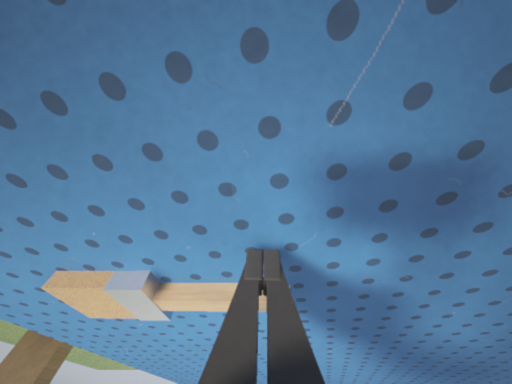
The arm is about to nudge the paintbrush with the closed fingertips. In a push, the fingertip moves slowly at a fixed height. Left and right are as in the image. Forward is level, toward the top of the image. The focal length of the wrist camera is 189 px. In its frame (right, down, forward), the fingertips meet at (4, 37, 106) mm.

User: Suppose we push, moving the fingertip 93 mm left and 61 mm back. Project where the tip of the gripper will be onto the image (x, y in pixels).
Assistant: (141, 299)

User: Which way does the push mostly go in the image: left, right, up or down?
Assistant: left

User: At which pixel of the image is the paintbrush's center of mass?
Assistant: (154, 297)

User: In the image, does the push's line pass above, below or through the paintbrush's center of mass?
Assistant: Through it

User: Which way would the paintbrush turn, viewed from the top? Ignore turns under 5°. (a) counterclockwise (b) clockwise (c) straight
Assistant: c

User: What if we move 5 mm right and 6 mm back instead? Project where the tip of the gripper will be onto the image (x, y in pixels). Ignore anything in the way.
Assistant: (270, 264)

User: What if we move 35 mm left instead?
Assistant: (201, 255)

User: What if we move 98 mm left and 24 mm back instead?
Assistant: (112, 273)

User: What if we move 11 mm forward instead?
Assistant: (263, 246)

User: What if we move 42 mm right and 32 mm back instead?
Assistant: (326, 288)
